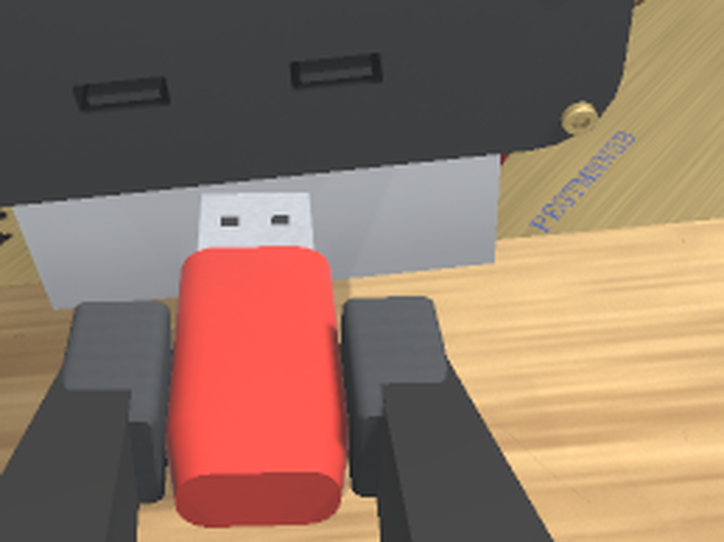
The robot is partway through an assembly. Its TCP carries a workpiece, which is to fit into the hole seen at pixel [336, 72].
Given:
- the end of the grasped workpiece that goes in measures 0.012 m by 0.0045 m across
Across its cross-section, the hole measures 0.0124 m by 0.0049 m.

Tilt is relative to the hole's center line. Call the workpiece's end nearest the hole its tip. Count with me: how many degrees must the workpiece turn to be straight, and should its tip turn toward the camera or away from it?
10 degrees, toward the camera.

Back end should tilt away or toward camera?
away

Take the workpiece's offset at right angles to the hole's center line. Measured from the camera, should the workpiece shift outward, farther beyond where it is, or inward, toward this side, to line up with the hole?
Outward

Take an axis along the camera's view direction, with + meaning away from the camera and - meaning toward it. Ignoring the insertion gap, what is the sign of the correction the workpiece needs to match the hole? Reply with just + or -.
+

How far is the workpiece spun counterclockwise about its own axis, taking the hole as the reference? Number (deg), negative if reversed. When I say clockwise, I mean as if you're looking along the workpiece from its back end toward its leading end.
-7
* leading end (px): [255, 209]
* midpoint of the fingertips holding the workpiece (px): [256, 340]
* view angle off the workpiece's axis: 33 degrees
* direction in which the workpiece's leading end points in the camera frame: [-0.06, -0.56, 0.83]
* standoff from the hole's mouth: 27.2 mm
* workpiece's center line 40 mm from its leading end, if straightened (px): [265, 537]
